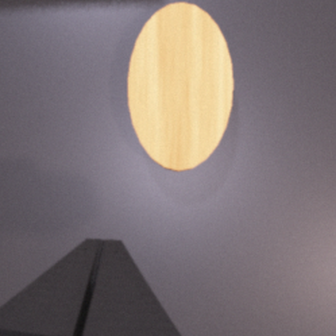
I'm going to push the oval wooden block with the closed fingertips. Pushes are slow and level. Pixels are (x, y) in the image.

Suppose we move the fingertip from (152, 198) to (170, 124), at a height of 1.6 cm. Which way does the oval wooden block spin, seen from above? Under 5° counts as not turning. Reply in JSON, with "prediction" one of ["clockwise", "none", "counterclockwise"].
{"prediction": "none"}
